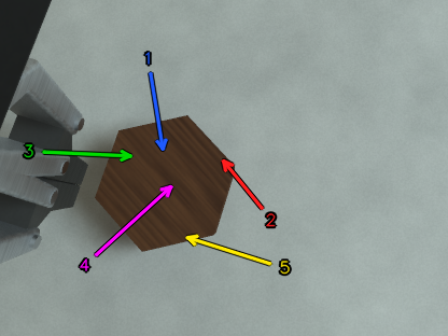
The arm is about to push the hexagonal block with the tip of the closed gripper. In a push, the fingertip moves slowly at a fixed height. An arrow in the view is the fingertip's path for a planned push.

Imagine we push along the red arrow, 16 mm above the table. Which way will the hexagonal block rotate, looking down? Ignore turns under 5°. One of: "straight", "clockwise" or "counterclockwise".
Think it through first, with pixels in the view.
The push goes from (261, 208) to (223, 160).
In the view, it goes mostly up.
The center of mass is at (170, 184).
The push's line passes right of the center of mass.
Pushing up, right of the center of mass, turns it counterclockwise.
Answer: counterclockwise
